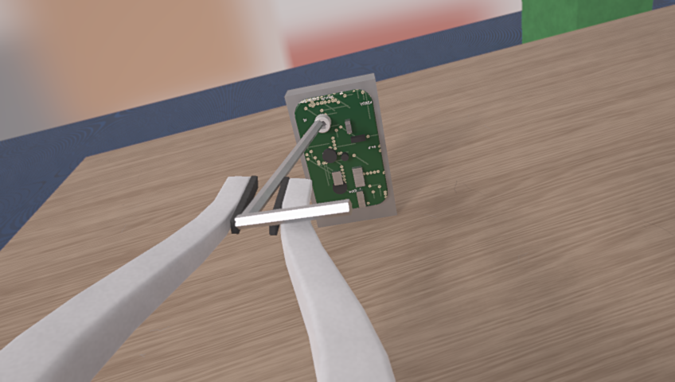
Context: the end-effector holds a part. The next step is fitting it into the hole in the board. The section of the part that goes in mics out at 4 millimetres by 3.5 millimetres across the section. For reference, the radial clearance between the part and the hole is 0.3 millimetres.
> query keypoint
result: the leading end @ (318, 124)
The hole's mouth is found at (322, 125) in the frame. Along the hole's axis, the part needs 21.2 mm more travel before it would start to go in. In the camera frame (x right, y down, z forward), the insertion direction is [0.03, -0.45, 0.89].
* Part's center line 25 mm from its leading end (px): (303, 144)
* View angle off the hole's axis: 18°
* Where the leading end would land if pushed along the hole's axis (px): (321, 110)
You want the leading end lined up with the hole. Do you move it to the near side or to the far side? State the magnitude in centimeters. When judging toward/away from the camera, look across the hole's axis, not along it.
0.72 cm to the far side
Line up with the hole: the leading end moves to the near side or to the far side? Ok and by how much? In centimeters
0.72 cm to the far side
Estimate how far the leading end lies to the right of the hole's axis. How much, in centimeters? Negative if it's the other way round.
-0.17
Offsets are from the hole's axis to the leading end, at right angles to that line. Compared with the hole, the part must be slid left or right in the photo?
Right
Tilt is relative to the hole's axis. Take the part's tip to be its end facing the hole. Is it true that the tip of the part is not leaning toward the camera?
No
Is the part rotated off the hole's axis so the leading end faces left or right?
Right
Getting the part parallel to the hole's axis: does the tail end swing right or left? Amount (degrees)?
10° right
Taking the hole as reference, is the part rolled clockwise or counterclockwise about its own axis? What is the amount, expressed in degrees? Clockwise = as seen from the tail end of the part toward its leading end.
Can't tell exactly from this view: probably between 2° clockwise and 28° counterclockwise. I'd look again from closer, or from another side.
